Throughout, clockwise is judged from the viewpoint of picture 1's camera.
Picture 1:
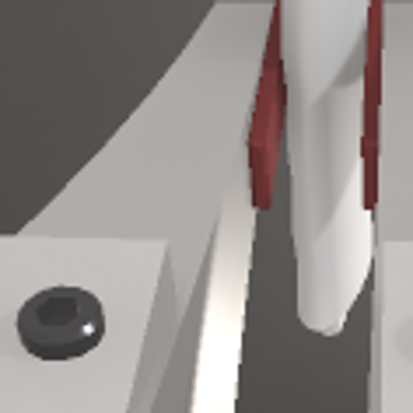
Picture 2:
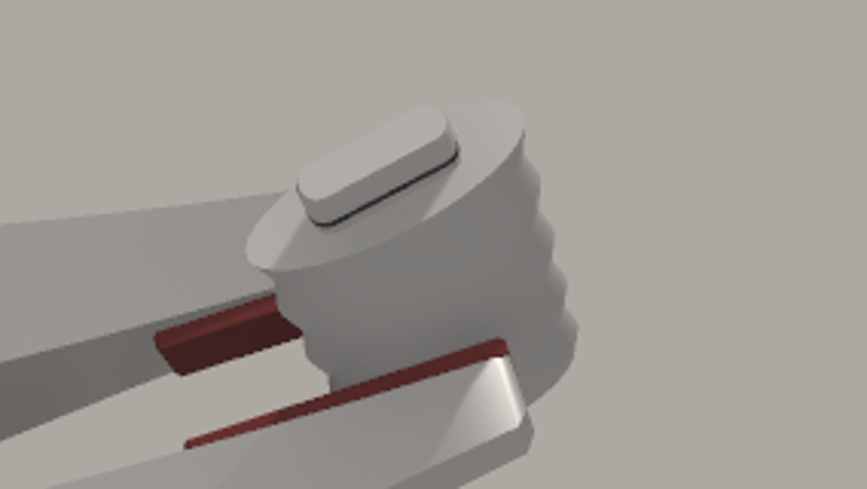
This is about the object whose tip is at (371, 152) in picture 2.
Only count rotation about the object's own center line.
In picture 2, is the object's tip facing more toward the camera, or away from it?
Toward

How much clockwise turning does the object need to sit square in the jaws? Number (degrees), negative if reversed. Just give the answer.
-10
